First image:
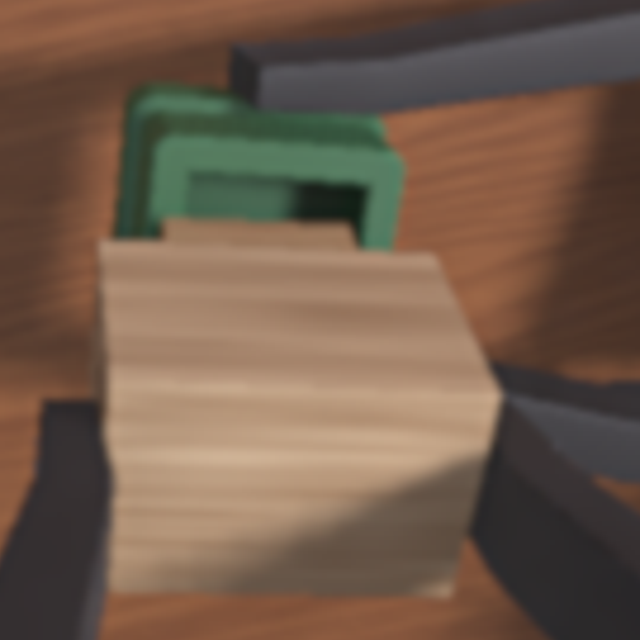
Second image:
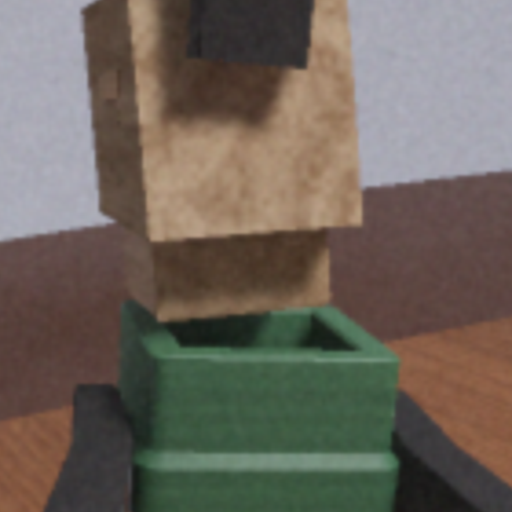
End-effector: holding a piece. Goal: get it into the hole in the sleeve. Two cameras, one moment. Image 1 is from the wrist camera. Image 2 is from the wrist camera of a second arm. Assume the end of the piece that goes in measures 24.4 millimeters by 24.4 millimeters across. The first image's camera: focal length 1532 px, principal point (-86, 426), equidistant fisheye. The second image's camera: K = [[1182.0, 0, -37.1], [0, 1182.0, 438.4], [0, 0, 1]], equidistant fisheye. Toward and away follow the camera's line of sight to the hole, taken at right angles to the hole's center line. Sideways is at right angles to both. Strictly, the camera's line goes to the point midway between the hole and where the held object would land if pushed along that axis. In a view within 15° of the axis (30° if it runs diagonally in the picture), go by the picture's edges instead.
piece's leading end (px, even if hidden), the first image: (246, 300)
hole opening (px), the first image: (268, 266)
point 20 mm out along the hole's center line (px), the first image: (300, 326)
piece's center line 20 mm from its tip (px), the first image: (265, 378)
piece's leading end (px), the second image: (223, 300)
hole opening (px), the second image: (252, 326)
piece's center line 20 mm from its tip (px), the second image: (214, 161)
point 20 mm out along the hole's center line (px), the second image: (260, 187)
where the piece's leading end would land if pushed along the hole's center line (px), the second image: (222, 320)
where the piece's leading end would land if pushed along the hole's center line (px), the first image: (242, 291)
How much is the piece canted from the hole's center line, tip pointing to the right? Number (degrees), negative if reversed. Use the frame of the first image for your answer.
6
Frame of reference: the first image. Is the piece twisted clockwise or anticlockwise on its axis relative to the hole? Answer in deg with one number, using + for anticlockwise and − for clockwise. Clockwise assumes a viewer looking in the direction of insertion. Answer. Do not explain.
2
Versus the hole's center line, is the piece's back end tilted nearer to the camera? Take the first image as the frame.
no
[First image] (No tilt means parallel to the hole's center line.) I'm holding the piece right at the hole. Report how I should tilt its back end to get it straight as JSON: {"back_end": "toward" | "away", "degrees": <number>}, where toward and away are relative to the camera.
{"back_end": "toward", "degrees": 4}
